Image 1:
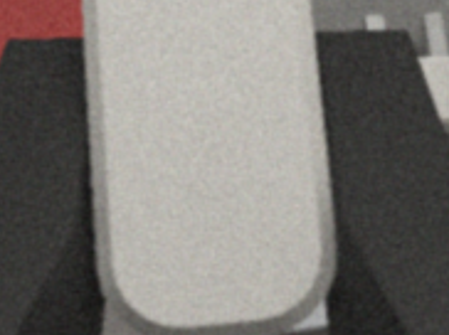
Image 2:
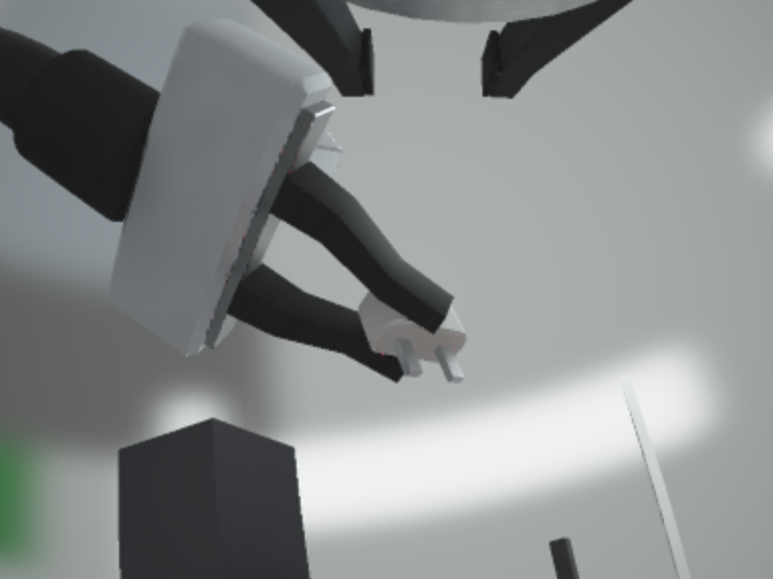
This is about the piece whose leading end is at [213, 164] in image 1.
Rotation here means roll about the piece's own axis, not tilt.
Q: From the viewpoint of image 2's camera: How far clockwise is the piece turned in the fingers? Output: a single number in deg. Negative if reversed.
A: 3
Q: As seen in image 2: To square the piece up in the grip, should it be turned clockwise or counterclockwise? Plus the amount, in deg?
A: Counterclockwise, 3 deg
